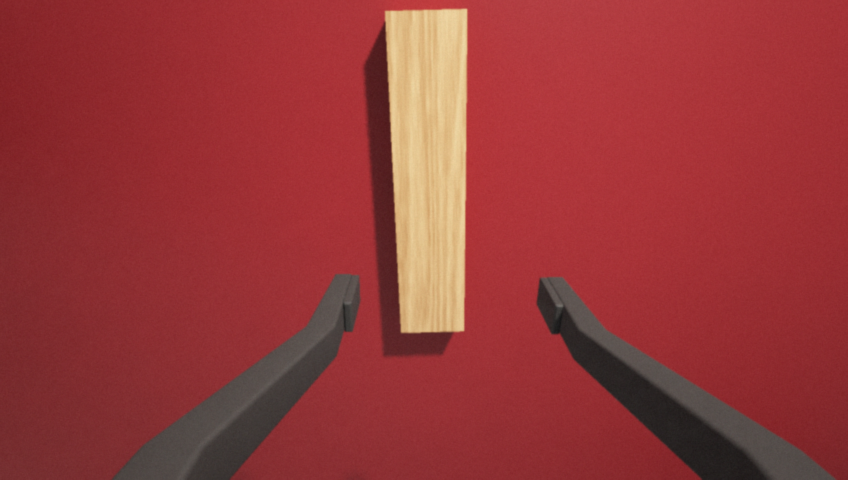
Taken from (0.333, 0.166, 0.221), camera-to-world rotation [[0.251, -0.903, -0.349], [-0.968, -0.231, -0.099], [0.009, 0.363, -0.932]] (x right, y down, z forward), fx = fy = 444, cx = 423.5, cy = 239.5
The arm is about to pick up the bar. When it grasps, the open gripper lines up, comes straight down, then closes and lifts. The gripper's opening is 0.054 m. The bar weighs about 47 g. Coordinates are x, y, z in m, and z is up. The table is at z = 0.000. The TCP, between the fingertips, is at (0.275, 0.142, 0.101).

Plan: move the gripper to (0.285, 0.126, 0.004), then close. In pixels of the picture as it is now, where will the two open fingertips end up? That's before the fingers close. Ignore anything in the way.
(420, 187) and (527, 189)

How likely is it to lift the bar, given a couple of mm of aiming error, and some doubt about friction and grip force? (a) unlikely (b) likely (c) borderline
a

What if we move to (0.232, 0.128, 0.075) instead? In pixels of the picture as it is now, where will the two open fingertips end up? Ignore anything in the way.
(380, 358) and (517, 359)

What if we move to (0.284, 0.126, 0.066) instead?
(418, 230) and (562, 232)
